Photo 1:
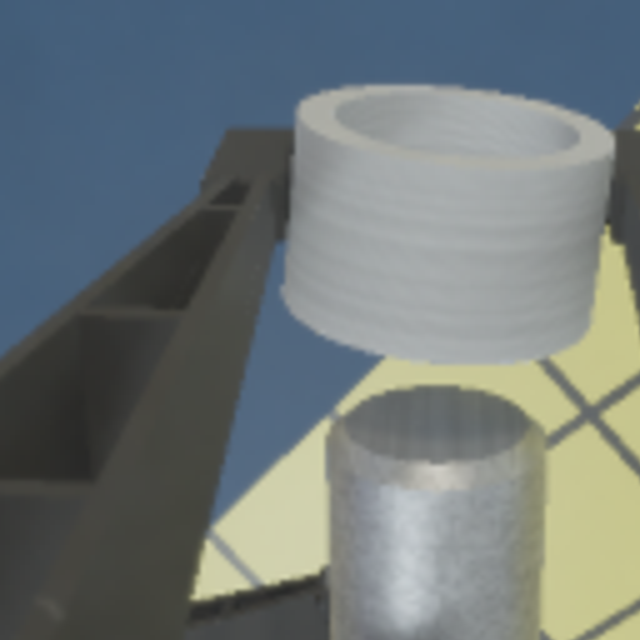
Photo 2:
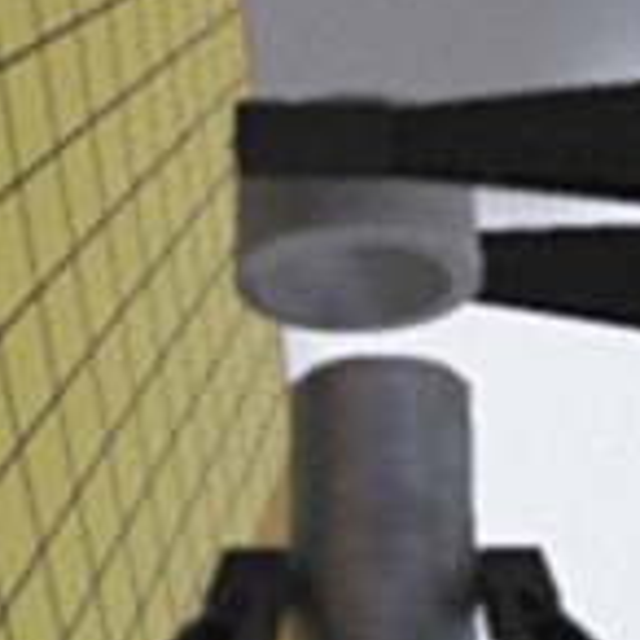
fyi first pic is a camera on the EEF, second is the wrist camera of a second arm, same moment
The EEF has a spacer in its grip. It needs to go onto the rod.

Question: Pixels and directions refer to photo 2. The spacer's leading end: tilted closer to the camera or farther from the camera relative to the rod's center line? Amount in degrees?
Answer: Closer, 5°

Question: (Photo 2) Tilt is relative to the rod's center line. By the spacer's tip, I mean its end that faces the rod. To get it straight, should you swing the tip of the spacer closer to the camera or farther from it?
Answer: farther

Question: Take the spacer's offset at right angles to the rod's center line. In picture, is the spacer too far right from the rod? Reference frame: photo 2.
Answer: No
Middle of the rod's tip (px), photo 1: (437, 422)
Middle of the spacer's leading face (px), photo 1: (437, 305)
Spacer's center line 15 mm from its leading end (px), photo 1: (452, 166)
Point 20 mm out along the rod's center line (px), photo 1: (438, 240)
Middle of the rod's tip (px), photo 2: (380, 375)
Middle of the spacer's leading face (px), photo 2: (356, 286)
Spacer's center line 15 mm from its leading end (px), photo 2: (355, 185)
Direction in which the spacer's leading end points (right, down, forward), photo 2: [0.01, 0.95, -0.30]
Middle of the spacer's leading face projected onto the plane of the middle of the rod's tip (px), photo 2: (356, 375)
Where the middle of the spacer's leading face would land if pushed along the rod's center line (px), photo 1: (436, 410)
